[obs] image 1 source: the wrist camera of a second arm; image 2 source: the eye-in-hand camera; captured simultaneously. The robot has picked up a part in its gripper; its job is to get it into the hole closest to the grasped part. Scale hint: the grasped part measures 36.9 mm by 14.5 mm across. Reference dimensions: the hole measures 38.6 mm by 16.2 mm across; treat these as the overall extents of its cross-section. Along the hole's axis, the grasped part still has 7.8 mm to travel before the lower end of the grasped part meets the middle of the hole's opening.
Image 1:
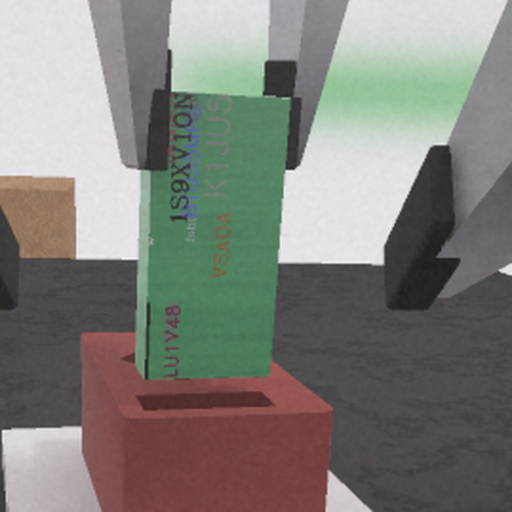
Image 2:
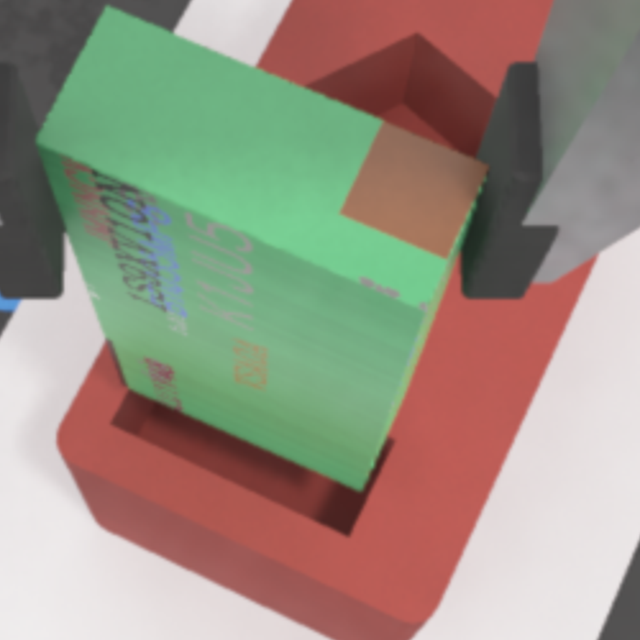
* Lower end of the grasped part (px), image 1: (201, 371)

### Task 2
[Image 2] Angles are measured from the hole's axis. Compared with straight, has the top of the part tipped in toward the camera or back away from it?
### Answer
It has tipped 2 degrees in toward the camera.

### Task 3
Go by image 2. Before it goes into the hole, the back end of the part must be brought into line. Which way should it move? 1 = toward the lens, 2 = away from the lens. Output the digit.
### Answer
2

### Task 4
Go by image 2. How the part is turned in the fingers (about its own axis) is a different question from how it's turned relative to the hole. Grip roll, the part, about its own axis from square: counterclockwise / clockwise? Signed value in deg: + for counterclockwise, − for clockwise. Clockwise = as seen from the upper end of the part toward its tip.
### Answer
-25
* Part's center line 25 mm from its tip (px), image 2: (262, 337)
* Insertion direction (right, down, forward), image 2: [-0.01, 0.25, 0.97]
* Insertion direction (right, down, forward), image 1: [-0.03, 0.96, 0.29]
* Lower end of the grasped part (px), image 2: (262, 392)

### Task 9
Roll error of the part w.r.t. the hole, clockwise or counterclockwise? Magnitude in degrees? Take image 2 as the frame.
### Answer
1° counterclockwise
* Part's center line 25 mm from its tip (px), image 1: (206, 286)
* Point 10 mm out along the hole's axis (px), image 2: (252, 411)
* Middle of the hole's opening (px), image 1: (205, 400)
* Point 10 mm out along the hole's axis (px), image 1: (206, 367)
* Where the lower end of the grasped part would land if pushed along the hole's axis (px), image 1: (201, 397)
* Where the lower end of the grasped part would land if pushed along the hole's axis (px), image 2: (261, 408)
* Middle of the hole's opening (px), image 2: (252, 432)

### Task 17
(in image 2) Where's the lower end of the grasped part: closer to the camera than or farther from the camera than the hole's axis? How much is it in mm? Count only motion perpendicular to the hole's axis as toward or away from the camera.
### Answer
3.6 mm farther

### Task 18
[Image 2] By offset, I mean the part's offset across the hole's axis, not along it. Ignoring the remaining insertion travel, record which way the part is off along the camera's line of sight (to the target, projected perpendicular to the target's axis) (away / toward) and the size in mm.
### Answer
Away, 3.6 mm

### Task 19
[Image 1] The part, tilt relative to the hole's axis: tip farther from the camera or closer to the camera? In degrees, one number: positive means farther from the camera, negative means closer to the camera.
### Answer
2

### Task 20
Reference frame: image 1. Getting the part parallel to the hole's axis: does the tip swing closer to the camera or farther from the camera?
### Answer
Closer
